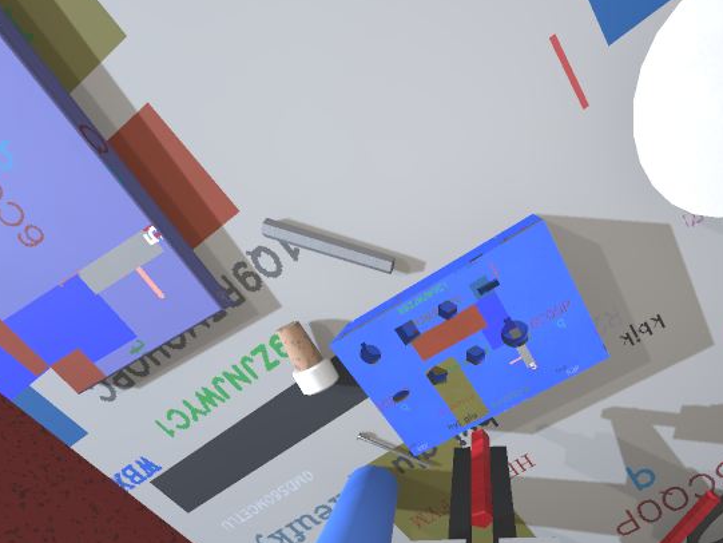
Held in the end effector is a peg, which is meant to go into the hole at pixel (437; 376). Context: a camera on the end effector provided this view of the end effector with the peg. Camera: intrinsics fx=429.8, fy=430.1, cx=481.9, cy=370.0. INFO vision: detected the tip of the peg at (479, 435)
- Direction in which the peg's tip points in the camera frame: [-0.02, -0.44, 0.90]
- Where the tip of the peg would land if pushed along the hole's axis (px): (479, 431)
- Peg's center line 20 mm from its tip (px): (480, 464)

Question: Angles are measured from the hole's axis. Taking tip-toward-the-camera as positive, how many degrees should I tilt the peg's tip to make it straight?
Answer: -2 degrees

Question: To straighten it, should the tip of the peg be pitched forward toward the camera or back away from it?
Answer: The tip should be pitched back away from the camera.
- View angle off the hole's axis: 25°
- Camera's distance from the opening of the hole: 18.3 cm

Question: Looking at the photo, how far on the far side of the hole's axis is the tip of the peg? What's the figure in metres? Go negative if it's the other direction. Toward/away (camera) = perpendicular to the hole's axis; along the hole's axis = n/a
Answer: +0.0265

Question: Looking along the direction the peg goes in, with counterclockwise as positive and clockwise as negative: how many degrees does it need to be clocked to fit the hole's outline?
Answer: 29°
